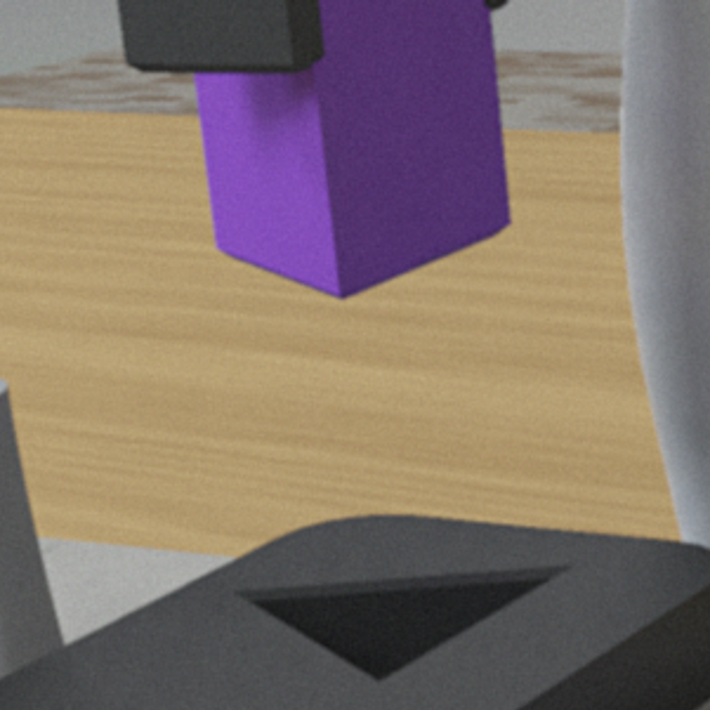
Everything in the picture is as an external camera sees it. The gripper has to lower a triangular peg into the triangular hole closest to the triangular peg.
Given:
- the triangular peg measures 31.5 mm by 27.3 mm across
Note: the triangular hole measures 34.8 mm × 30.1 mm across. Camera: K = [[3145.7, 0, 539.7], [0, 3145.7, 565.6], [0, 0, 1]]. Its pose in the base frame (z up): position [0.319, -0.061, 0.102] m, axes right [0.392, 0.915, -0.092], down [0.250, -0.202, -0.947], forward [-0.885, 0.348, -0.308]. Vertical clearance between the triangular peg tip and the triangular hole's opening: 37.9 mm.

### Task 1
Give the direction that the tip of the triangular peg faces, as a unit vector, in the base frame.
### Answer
[0.00, 0.00, -1.00]

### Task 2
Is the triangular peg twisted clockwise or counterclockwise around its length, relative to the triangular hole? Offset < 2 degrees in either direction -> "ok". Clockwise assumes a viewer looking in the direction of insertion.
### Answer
ok

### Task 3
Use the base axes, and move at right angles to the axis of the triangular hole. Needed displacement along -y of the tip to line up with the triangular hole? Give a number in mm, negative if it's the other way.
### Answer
0.0

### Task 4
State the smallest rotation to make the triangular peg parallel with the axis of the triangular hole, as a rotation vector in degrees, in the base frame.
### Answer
[0, 0, 0]

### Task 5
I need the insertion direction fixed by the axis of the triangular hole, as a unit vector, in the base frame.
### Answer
[0.00, 0.00, -1.00]

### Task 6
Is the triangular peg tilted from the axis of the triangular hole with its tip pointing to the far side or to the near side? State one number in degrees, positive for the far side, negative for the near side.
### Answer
0

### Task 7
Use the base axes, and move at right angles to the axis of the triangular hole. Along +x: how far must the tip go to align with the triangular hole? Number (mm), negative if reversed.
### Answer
0.0

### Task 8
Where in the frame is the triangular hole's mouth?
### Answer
(396, 610)

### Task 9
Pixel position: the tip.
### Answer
(357, 264)

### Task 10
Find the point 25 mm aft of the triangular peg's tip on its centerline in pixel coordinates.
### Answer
(329, 21)

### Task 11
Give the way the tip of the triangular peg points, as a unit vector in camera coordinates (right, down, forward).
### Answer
[0.09, 0.95, 0.31]

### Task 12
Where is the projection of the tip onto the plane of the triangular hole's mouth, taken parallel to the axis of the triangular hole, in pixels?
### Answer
(396, 610)
